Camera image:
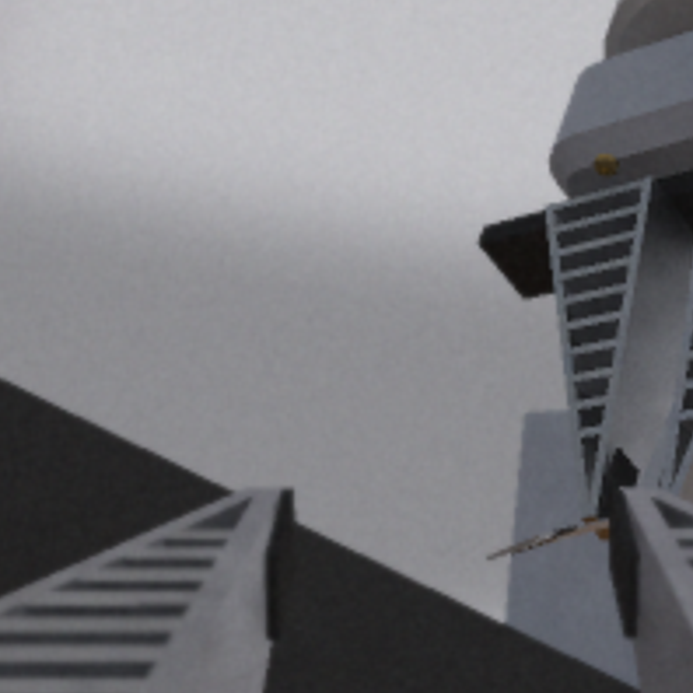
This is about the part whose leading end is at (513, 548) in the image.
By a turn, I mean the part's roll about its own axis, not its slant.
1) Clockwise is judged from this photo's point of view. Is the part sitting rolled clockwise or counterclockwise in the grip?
counterclockwise

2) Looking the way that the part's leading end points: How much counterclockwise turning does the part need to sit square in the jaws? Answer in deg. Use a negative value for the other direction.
12

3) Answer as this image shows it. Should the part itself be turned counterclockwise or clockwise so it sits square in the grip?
clockwise

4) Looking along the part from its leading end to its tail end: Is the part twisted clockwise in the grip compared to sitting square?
no
